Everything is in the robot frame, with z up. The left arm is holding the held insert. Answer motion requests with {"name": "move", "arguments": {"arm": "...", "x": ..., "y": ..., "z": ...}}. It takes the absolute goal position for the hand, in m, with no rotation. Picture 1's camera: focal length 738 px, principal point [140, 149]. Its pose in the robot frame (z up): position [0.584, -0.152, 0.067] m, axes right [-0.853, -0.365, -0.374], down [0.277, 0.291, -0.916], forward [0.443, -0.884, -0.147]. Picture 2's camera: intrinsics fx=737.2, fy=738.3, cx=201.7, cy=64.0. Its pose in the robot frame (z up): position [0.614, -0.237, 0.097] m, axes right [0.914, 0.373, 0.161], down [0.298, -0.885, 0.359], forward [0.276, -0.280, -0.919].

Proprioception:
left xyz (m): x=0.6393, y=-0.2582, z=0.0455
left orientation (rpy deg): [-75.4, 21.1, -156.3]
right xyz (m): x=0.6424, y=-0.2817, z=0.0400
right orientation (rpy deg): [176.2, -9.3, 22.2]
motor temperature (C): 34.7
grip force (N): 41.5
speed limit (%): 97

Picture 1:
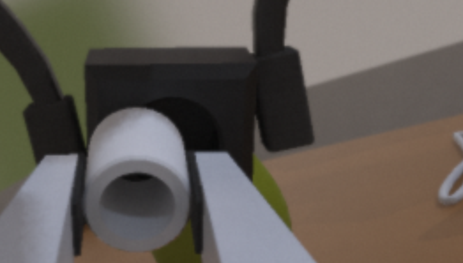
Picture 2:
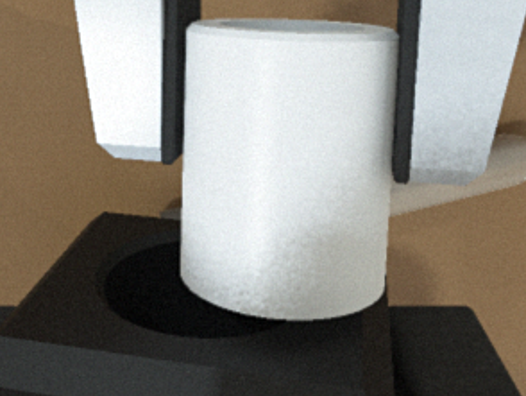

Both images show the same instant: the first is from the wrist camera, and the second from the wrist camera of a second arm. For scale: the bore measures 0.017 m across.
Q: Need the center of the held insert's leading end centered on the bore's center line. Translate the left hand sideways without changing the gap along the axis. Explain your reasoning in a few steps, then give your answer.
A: Now at x=0.6393, y=-0.2582, z=0.0455
Move by x=-0.0056, y=-0.0023, z=-0.0018
x: 0.6393 - 0.0056 = 0.6337
y: -0.2582 - 0.0023 = -0.2605
z: 0.0455 - 0.0018 = 0.0437
Answer: {"name": "move", "arguments": {"arm": "left", "x": 0.6337, "y": -0.2605, "z": 0.0437}}

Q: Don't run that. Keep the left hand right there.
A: {"name": "move", "arguments": {"arm": "left", "x": 0.6393, "y": -0.2582, "z": 0.0455}}
